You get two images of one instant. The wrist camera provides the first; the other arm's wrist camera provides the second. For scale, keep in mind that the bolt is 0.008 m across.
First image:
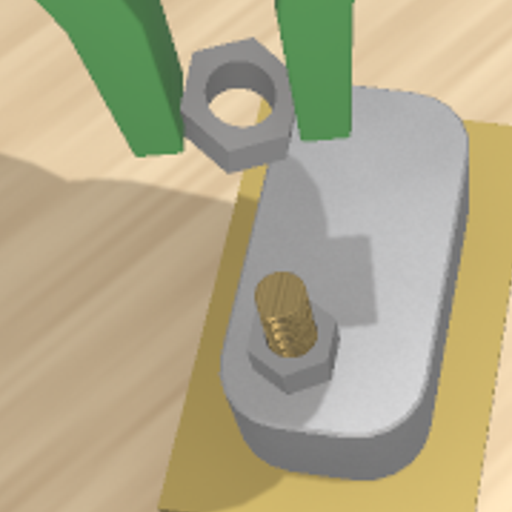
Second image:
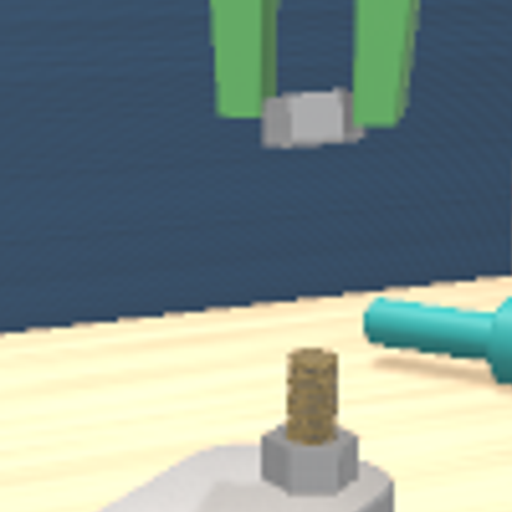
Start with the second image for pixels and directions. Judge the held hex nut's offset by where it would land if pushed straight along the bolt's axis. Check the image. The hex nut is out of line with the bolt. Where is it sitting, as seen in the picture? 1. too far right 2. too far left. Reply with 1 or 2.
2
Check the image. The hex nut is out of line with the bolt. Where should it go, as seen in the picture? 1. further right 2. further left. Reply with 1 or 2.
1
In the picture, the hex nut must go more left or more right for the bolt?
More right
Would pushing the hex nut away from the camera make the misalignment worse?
No
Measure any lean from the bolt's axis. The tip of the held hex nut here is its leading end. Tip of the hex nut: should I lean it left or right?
Left.
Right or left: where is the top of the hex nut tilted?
left
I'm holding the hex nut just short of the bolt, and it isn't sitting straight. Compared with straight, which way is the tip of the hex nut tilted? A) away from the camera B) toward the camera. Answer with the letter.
B
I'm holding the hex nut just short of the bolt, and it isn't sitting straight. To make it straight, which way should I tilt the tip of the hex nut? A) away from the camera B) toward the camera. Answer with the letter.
A
